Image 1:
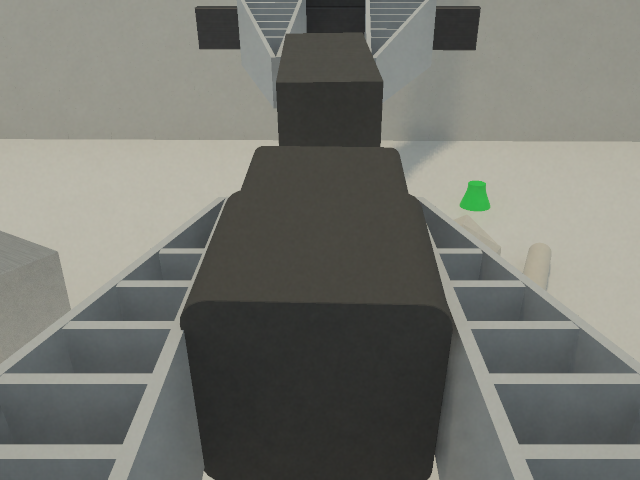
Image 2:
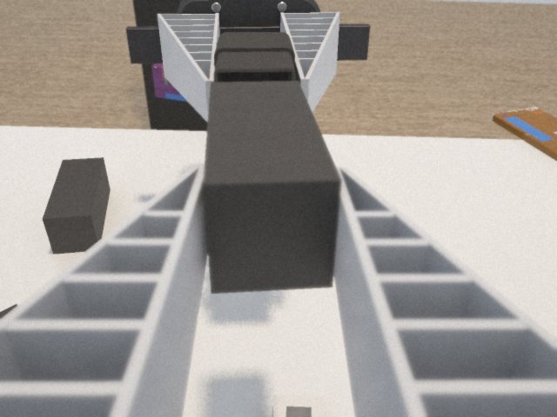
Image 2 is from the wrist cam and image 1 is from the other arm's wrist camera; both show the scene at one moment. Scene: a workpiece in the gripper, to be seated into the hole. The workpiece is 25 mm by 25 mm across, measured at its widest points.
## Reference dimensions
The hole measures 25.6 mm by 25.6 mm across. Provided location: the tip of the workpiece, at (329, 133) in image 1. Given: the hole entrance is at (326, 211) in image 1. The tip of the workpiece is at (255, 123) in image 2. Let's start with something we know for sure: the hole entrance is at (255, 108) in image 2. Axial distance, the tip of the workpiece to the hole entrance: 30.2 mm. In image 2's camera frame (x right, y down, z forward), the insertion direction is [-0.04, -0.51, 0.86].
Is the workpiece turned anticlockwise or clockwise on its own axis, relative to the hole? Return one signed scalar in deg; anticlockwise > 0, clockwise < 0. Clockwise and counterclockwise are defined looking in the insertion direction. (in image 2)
-1
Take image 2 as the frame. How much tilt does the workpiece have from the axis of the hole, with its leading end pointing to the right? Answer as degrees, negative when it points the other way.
-3
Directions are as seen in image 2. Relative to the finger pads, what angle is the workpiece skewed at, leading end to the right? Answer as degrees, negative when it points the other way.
-5
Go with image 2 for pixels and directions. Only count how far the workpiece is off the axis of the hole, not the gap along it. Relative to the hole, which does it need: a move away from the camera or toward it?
away
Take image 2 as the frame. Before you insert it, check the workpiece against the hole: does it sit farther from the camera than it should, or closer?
Closer
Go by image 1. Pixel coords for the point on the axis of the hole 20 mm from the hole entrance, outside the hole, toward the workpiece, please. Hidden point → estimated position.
(328, 172)
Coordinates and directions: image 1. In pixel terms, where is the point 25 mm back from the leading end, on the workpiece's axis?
(327, 104)
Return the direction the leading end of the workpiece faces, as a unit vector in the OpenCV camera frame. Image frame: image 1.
[0.02, 0.50, -0.87]
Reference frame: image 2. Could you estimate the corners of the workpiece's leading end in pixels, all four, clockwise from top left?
(210, 82), (298, 80), (295, 160), (215, 162)
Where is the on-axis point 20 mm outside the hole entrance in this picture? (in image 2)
(255, 128)
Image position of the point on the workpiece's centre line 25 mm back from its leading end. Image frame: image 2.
(260, 158)
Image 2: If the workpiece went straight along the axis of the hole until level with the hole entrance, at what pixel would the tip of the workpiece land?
(255, 92)
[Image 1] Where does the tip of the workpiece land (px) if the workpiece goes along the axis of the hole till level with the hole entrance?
(326, 185)
